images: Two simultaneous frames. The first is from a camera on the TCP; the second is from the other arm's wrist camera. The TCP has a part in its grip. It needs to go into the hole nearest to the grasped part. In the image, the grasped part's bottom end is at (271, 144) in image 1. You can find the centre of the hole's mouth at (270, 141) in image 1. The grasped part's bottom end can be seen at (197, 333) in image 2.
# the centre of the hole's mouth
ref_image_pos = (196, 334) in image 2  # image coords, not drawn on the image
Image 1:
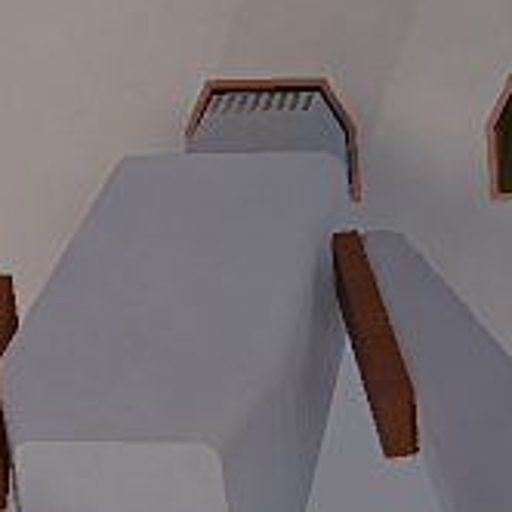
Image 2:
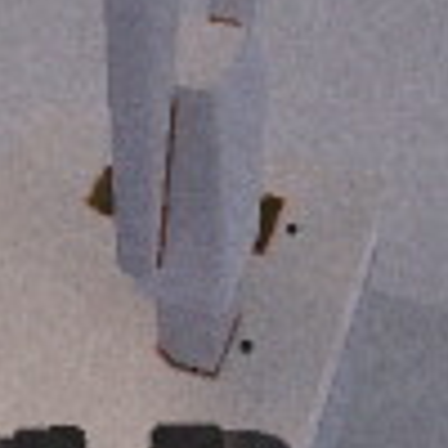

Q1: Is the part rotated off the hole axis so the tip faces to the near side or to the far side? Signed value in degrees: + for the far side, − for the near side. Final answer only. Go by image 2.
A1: 0
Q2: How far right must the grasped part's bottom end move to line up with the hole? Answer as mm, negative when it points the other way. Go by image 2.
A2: -0.2
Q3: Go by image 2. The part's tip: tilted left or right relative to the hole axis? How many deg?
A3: 0°
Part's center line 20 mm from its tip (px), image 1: (226, 256)
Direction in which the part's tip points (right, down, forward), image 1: [0.16, -0.29, 0.94]
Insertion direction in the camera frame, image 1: [0.16, -0.29, 0.94]
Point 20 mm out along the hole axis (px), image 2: (194, 243)
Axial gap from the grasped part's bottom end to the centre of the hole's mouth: 0.2 mm
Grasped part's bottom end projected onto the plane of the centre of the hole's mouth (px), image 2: (197, 334)
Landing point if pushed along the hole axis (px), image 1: (271, 143)
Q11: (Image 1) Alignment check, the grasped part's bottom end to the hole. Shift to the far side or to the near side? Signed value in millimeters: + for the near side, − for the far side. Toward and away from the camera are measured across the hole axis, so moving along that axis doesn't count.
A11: 0.2
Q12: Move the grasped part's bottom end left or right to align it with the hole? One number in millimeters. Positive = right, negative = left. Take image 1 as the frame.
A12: -0.1
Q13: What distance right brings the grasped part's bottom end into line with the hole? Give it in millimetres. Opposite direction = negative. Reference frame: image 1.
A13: -0.1
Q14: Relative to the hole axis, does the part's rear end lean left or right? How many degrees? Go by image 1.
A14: 0°
